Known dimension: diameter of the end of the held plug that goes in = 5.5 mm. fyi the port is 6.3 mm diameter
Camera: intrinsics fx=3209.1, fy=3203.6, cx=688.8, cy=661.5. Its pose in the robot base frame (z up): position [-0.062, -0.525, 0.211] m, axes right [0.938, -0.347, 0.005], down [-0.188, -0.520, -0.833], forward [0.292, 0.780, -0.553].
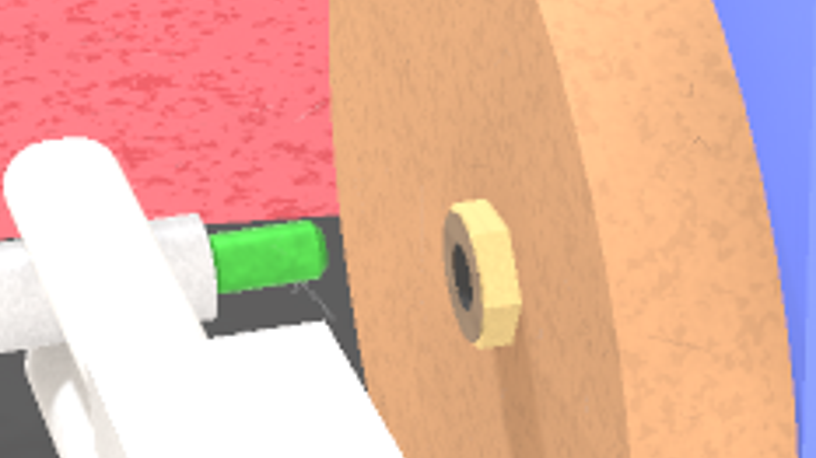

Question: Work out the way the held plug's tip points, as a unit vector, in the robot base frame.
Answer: [1.00, 0.00, 0.00]
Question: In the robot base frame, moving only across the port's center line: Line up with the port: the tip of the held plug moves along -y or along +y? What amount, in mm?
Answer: -y, 8.8 mm
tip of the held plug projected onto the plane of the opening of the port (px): (435, 230)
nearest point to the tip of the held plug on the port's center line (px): (347, 295)
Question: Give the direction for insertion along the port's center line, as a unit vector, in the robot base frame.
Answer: [1.00, 0.00, 0.00]
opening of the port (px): (462, 277)
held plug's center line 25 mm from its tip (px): (52, 289)
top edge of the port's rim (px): (457, 243)
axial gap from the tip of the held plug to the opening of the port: 10.9 mm
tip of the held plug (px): (321, 247)
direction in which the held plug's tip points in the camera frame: [0.94, -0.19, 0.29]
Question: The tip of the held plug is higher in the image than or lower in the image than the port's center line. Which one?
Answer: higher
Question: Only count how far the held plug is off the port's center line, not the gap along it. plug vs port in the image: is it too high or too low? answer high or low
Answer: high
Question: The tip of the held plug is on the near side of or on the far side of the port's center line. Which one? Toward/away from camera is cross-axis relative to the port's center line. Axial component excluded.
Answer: far side
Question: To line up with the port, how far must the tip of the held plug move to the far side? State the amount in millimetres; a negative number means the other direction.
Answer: -7.5
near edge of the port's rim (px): (471, 276)
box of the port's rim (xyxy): [452, 243, 472, 311]
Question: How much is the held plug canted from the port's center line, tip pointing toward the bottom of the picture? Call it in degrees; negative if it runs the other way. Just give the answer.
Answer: 0.0
